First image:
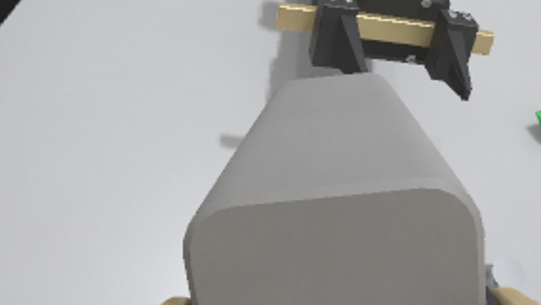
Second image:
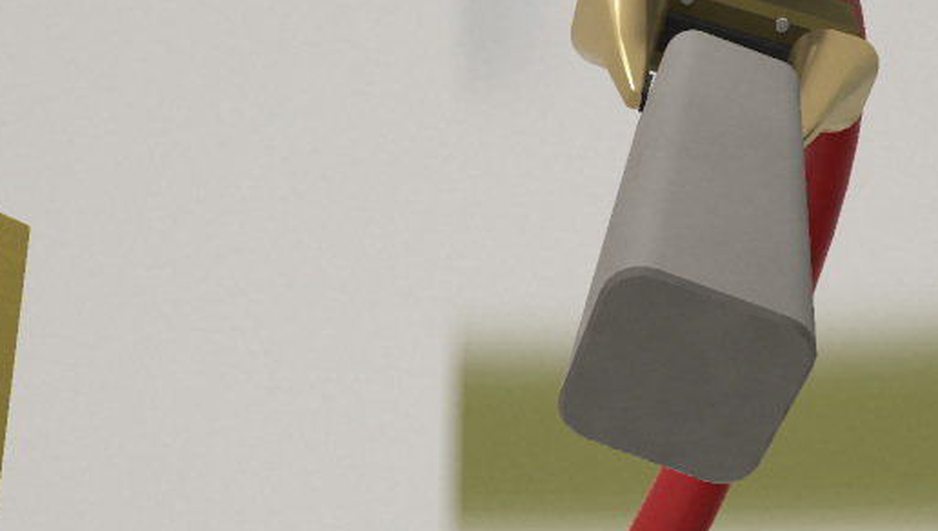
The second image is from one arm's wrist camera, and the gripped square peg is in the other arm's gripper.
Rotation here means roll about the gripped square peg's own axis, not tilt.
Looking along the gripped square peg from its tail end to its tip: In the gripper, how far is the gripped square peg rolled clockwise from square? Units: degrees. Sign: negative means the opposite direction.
-4
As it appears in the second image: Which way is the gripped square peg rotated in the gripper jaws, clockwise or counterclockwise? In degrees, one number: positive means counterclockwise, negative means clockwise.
-4
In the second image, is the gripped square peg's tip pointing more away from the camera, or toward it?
Toward
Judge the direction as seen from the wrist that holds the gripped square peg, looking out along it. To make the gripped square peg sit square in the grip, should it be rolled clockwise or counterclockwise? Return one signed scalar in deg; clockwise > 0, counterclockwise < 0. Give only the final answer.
4
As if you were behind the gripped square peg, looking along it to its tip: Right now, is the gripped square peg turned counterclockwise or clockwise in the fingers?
Counterclockwise
